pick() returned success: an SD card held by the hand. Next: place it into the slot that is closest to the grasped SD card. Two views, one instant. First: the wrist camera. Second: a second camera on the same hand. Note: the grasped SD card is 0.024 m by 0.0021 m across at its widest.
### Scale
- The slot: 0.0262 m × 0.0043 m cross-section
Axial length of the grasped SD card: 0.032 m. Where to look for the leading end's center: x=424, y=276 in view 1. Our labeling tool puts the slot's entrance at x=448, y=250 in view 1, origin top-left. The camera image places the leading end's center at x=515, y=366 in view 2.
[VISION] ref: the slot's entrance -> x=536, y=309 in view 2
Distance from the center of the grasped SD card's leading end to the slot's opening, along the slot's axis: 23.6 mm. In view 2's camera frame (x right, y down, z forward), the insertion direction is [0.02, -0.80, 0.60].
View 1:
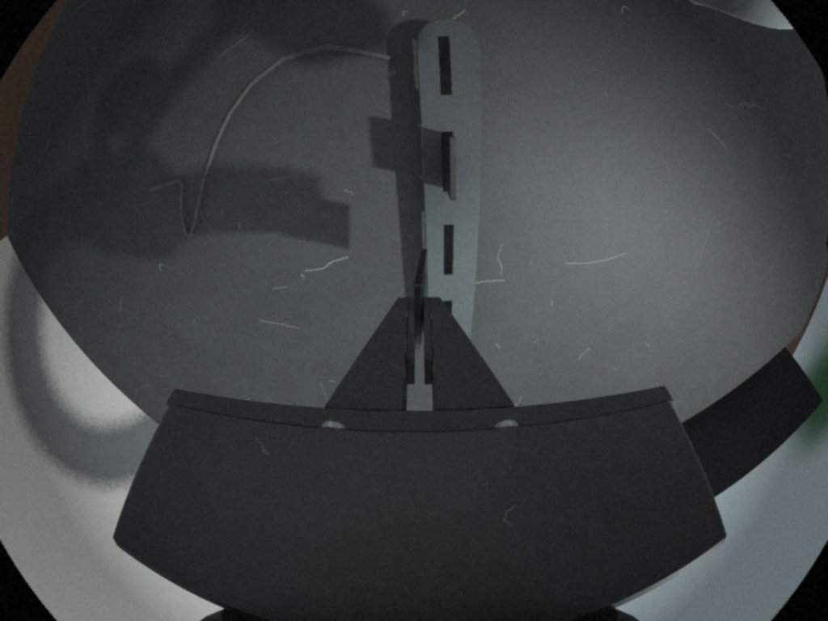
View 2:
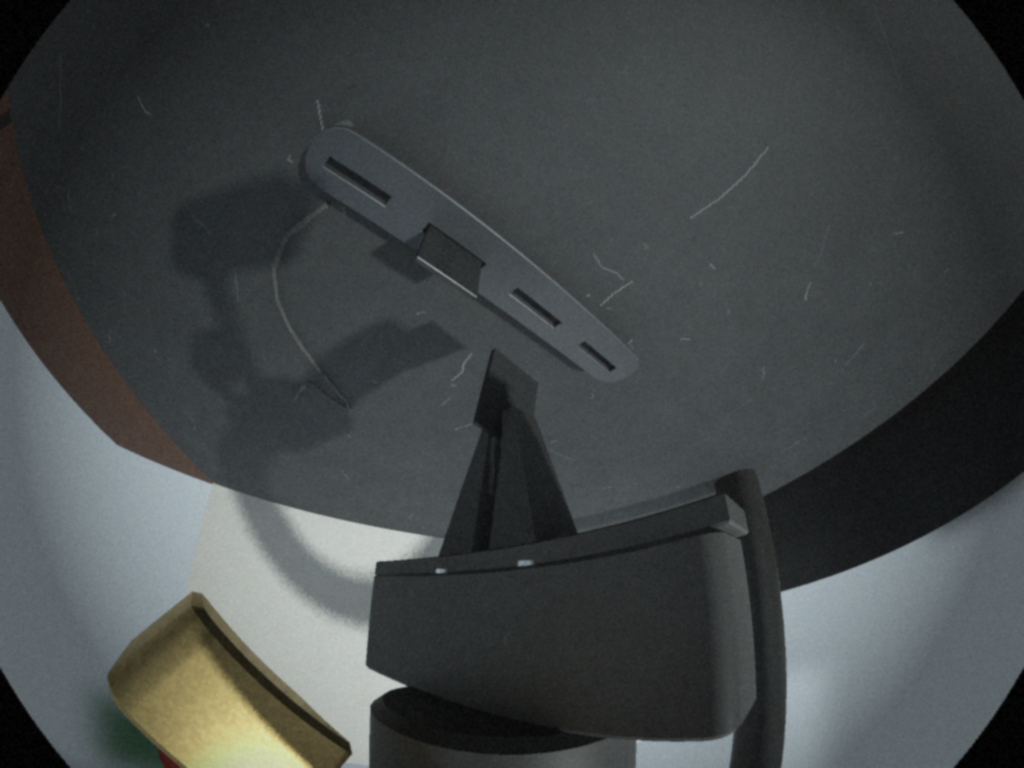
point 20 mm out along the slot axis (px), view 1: x=452, y=271
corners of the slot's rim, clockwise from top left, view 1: x=443, y=225, x=453, y=225, x=452, y=274, x=443, y=274
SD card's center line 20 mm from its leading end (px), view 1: x=420, y=300
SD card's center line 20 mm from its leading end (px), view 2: x=507, y=410
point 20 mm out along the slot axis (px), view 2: x=538, y=344
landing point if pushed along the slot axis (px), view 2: x=516, y=323
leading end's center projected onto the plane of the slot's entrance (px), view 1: x=423, y=251

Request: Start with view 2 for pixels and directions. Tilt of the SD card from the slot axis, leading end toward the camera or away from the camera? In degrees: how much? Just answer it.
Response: 1 degree away

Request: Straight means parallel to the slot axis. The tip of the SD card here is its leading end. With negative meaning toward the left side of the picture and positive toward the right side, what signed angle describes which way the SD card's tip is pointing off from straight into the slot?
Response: +8°

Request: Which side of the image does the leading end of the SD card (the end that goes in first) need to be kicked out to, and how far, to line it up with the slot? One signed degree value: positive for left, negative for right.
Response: 8°

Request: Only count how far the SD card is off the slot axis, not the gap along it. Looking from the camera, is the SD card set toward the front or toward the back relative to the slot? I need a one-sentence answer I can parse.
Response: It is set toward the back.

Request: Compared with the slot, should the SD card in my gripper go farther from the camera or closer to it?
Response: It should go closer to the camera.
